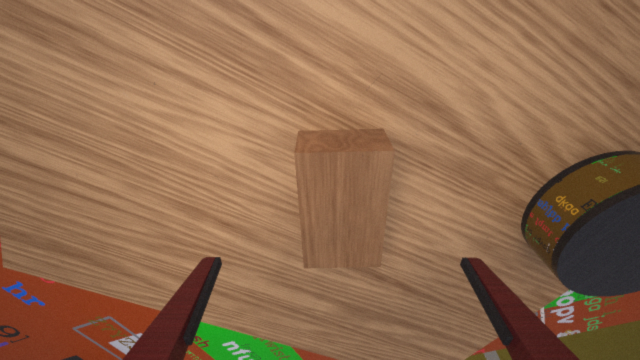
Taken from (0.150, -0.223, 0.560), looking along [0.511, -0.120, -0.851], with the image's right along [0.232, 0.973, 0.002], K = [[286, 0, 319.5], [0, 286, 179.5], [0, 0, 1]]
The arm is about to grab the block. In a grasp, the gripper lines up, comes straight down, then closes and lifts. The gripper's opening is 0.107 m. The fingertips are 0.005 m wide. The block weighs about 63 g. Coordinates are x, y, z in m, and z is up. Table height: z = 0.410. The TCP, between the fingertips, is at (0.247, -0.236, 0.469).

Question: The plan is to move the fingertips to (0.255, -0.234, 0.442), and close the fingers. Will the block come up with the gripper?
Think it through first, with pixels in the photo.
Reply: Open fingertips: (246, 231) and (443, 231)
Their height above the table: 0.032 m
Way in: clear.
Between the pads: nothing. They close 0.004 m short of it.
Answer: No.
